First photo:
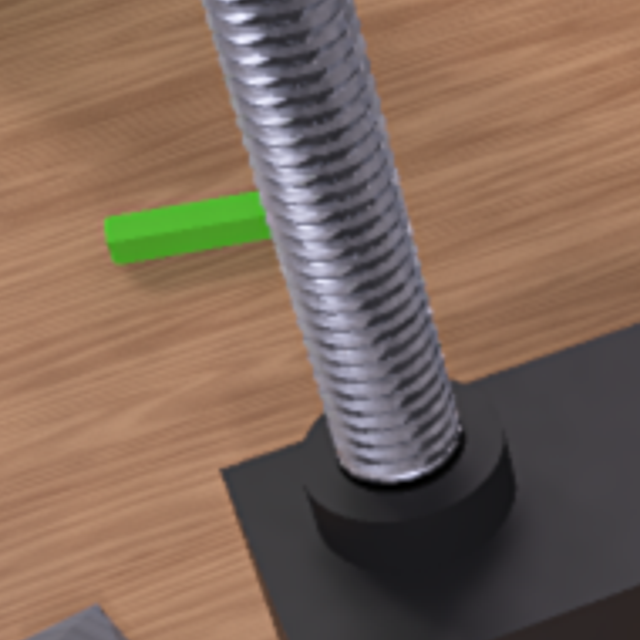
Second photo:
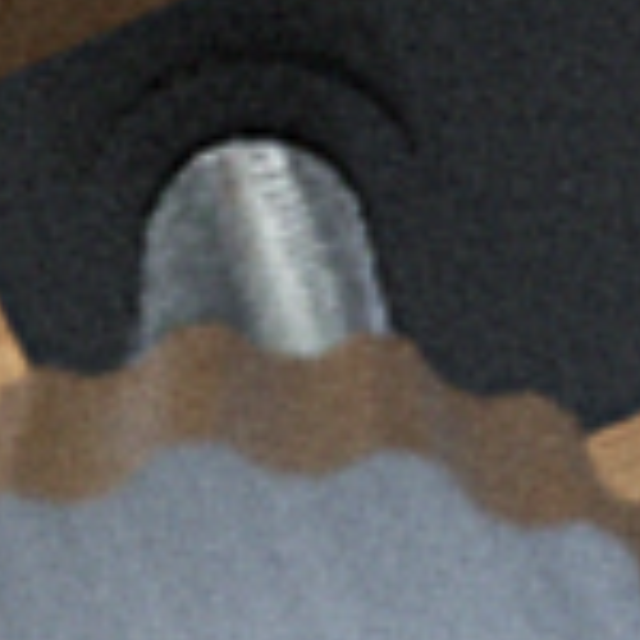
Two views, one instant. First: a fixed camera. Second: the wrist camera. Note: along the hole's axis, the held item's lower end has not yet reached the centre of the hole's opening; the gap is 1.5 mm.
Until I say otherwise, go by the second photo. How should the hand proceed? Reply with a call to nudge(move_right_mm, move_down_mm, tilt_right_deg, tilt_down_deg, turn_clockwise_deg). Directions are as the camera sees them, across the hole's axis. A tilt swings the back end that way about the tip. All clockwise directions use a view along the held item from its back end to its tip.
nudge(0.0, -0.1, 0, 0, 0)

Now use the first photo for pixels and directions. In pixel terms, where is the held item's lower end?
(399, 440)

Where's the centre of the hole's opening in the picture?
(401, 446)

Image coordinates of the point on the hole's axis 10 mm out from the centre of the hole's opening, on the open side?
(388, 401)

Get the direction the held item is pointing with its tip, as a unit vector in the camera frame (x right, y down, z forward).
[0.06, 0.68, 0.73]

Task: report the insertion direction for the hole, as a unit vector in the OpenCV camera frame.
[0.06, 0.68, 0.73]

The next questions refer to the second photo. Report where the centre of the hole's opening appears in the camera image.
(257, 239)

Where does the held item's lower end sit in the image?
(257, 244)

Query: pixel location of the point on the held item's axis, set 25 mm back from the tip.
(258, 325)

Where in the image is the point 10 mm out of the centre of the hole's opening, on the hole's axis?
(257, 269)

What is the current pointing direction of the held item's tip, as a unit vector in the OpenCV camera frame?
[0.00, -0.23, 0.97]

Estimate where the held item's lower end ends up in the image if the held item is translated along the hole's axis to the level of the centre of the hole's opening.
(257, 240)

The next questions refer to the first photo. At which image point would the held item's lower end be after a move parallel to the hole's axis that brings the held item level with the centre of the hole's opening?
(401, 446)

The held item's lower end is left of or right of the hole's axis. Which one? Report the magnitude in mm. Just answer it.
0.0 mm
